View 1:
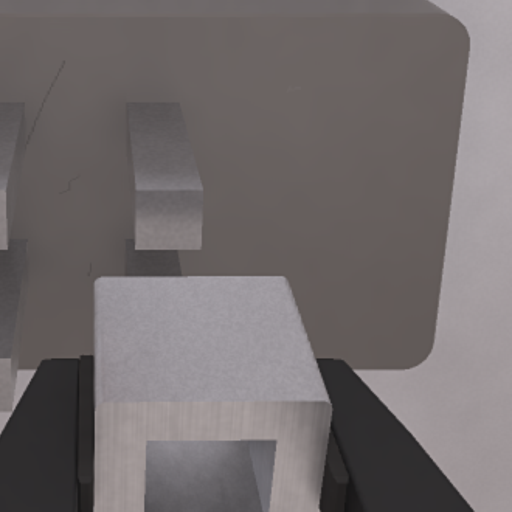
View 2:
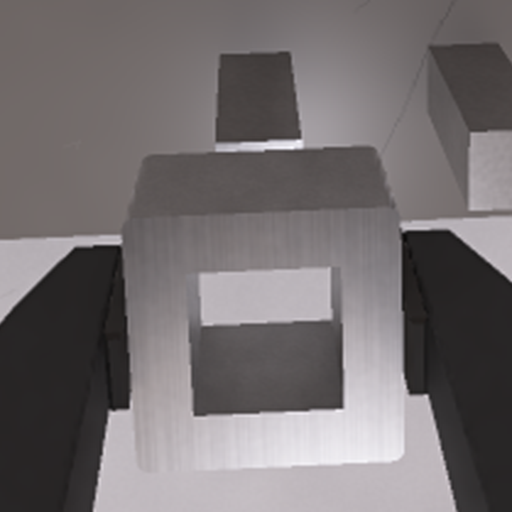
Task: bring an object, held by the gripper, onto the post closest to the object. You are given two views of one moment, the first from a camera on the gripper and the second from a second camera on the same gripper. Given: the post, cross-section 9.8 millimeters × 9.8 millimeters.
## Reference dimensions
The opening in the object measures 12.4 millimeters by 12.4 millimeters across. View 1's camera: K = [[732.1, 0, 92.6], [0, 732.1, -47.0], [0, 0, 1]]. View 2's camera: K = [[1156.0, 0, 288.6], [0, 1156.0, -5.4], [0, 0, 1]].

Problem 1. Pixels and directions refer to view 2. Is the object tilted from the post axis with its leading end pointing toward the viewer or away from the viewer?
away
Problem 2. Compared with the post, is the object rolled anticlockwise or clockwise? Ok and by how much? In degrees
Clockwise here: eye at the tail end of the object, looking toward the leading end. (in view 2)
0.0°
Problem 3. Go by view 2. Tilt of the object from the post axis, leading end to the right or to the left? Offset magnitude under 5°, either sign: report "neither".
neither
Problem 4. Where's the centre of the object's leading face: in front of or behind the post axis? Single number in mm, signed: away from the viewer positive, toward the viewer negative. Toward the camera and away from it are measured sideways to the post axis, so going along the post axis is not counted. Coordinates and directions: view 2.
-2.5
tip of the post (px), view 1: (169, 220)
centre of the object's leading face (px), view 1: (187, 350)
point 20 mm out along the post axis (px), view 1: (185, 316)
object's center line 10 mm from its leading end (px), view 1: (199, 429)
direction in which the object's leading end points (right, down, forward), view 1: [-0.01, -0.32, 0.95]
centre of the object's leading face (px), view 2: (264, 261)
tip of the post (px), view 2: (260, 181)
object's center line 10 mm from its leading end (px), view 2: (265, 309)
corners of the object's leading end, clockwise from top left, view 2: (140, 154), (378, 144), (383, 364), (153, 375)
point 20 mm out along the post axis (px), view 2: (263, 271)
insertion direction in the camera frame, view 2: [-0.04, -0.28, 0.96]
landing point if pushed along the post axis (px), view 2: (260, 161)
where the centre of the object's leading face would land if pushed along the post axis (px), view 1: (167, 235)
